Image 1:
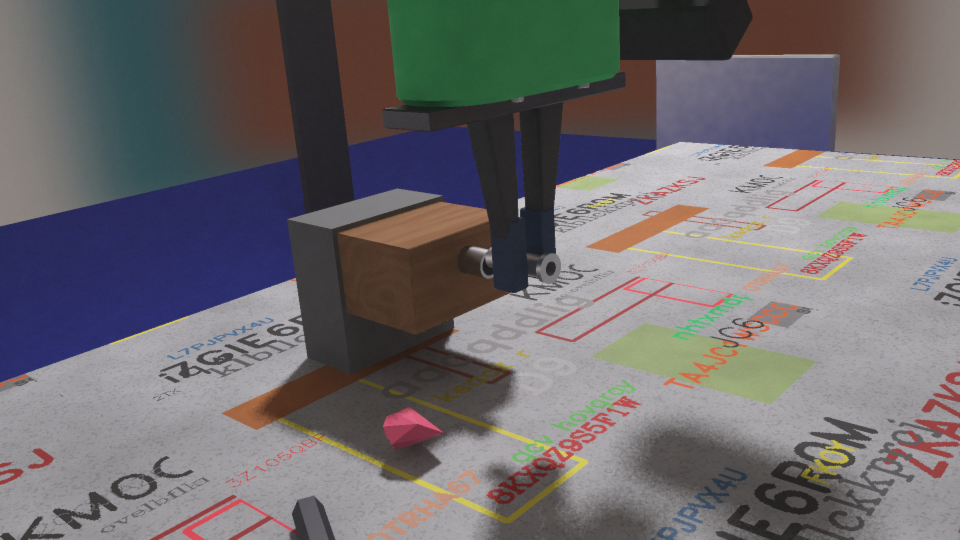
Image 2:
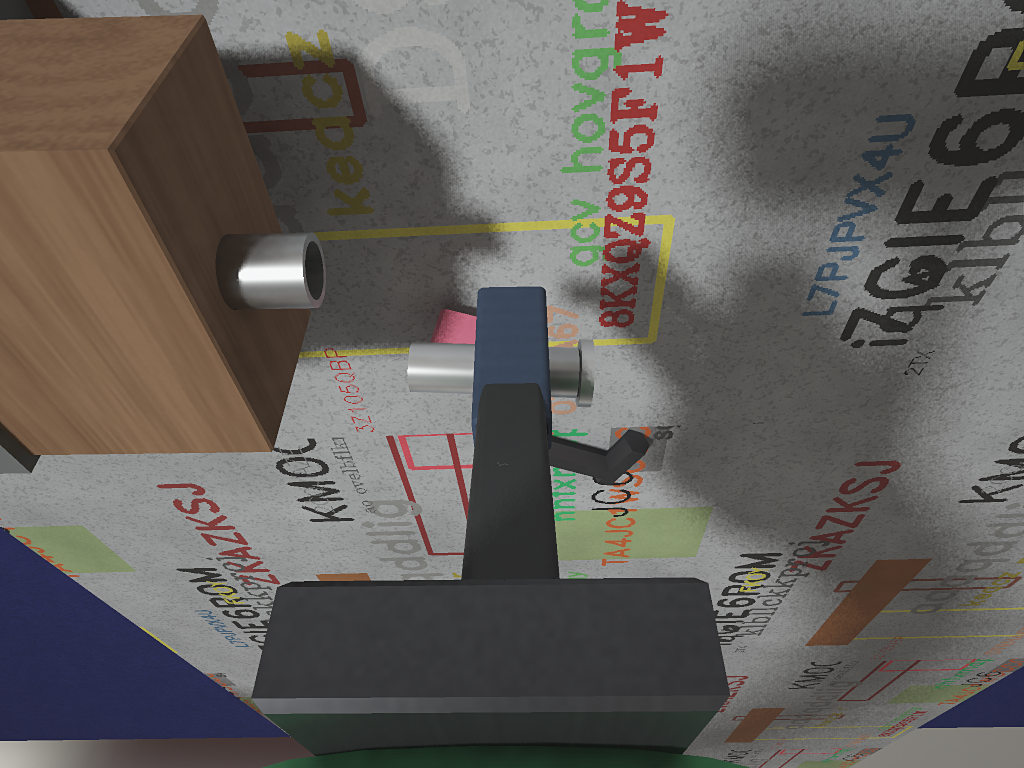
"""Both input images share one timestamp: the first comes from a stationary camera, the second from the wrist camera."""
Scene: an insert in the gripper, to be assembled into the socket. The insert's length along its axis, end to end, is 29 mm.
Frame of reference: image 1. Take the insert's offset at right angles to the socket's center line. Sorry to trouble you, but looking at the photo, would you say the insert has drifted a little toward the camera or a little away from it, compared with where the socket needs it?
toward

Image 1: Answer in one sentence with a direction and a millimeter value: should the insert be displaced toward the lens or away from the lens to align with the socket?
It should be displaced 15.2 mm away from the lens.

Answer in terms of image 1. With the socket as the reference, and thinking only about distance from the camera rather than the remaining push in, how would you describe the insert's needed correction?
Further from the camera

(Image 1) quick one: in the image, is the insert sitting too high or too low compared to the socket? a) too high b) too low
a

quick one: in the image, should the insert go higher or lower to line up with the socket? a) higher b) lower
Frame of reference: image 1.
b

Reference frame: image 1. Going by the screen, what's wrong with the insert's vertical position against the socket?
It's high

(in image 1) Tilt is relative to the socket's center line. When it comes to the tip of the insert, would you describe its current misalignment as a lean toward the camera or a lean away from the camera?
Away

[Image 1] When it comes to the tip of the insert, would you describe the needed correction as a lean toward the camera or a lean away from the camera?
Toward
